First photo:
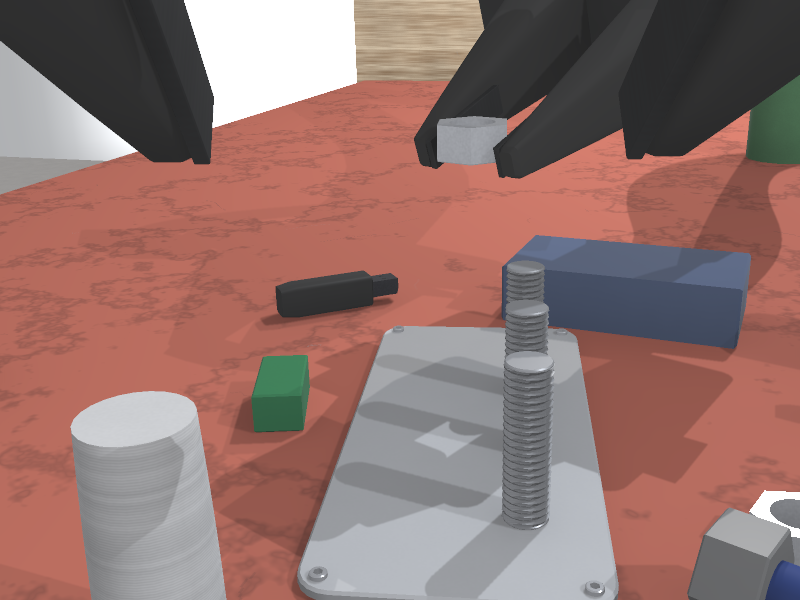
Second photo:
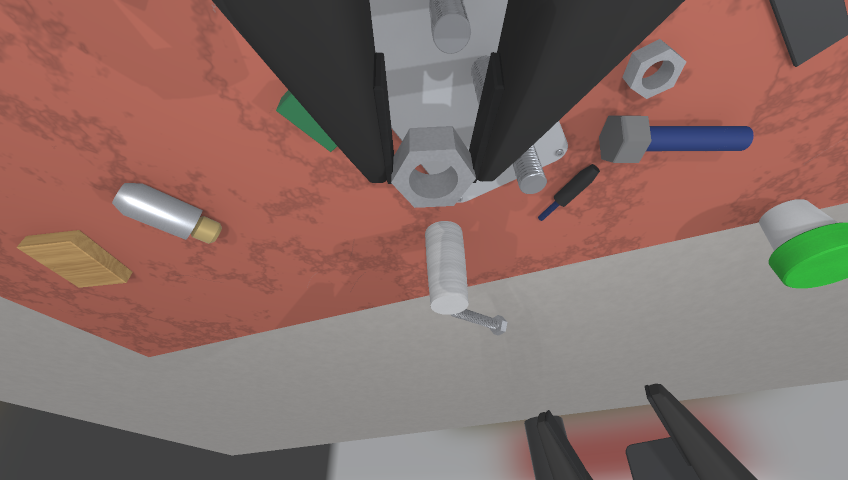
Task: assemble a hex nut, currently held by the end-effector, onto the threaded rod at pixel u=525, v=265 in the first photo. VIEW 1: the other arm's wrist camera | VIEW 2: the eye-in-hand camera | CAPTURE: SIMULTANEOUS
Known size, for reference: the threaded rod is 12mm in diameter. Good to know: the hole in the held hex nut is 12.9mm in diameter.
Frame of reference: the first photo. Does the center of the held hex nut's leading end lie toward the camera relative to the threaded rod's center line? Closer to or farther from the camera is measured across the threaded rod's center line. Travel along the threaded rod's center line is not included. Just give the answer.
yes

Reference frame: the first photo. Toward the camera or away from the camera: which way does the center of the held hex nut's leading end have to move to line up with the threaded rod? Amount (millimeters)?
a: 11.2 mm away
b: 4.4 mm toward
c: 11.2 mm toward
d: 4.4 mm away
a

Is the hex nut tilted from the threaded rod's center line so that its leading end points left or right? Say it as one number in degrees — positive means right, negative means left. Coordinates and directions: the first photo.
0

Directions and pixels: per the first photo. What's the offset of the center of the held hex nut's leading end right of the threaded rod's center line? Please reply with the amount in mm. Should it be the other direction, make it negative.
-15.9

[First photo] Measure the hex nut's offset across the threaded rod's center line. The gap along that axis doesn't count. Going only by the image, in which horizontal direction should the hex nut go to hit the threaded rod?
Rightward

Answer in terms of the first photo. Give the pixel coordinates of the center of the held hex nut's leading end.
x=472, y=158

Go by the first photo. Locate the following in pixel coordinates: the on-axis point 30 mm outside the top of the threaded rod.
x=527, y=169

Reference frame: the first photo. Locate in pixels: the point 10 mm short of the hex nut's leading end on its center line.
x=472, y=122

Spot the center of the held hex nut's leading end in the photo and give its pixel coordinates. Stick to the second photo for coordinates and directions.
x=431, y=156

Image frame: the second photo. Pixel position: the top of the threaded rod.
x=451, y=34

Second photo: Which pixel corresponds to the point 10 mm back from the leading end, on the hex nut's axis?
x=433, y=180

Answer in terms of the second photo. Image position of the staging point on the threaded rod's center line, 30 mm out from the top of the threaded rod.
x=460, y=83

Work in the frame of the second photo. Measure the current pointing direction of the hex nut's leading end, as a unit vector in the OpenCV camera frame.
[-0.03, -0.77, 0.64]

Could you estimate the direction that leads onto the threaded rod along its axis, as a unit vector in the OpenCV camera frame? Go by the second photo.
[-0.03, -0.77, 0.64]

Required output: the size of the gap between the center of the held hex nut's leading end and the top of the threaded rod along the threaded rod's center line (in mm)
35.6 mm

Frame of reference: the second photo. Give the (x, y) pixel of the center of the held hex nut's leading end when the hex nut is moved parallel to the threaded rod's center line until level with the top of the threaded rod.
x=427, y=91

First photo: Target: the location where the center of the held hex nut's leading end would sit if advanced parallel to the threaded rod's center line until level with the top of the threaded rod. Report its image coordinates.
x=472, y=276
